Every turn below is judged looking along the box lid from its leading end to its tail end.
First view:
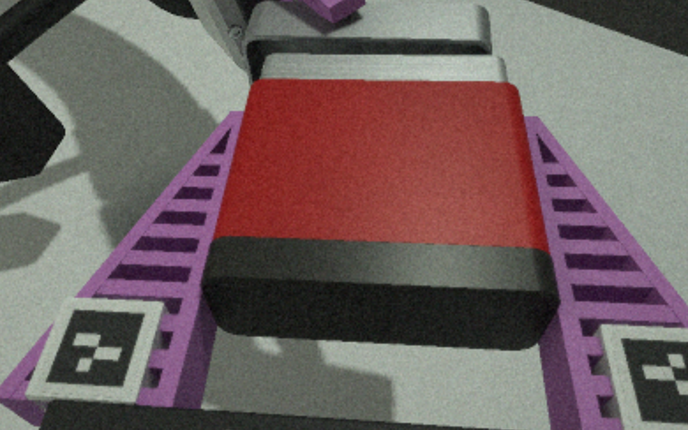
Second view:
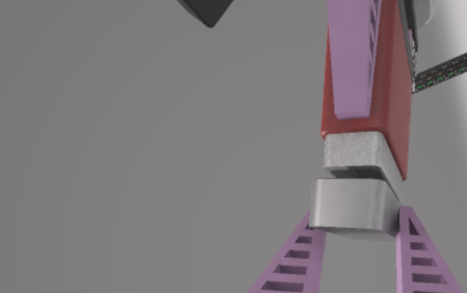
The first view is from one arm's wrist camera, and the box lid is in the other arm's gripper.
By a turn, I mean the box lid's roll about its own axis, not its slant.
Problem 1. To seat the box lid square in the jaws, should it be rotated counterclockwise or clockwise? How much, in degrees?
Counterclockwise, 13 degrees
